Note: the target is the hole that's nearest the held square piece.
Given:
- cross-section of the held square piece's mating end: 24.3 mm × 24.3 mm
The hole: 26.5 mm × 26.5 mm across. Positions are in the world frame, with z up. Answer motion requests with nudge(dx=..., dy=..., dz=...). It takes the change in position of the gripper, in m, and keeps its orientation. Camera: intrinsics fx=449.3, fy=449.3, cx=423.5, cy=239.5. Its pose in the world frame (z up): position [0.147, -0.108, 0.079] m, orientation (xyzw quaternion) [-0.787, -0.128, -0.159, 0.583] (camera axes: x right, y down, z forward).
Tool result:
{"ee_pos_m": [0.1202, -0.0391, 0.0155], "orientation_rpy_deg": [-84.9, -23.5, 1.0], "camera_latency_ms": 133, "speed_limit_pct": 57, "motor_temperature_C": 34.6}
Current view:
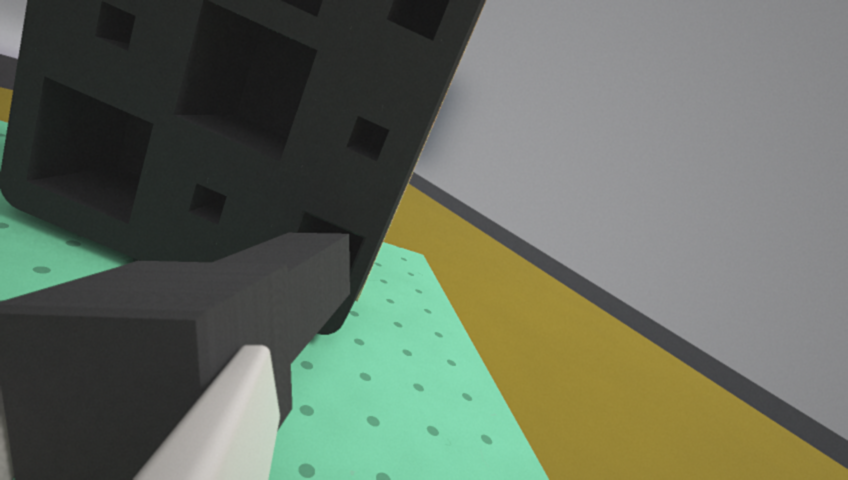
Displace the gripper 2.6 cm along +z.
nudge(dx=0.0000, dy=0.0000, dz=0.0260)
